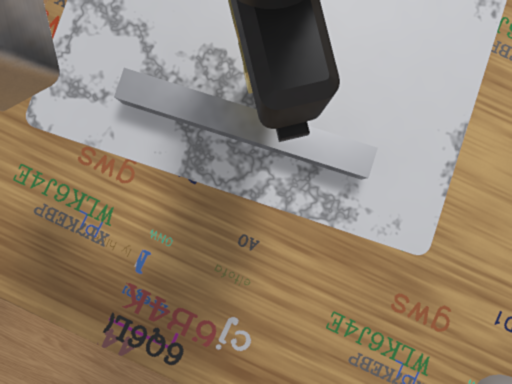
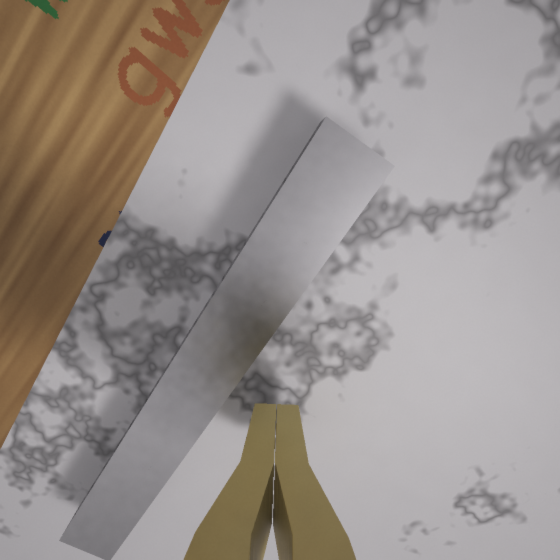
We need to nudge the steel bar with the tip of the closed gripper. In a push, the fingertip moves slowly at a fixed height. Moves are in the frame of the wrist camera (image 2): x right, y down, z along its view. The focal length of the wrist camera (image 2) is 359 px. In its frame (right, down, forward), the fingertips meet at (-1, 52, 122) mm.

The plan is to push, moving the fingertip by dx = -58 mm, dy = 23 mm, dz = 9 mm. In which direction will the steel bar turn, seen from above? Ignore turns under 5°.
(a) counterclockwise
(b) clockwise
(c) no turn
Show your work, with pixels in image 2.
The push goes from (275, 432) to (117, 483).
In image 2, it goes mostly left.
The center of mass is at (197, 379). Projected to the push's height, it's at (195, 384).
The push's line passes below the center of mass.
Pushing left, below the center of mass, turns it clockwise.
Answer: b
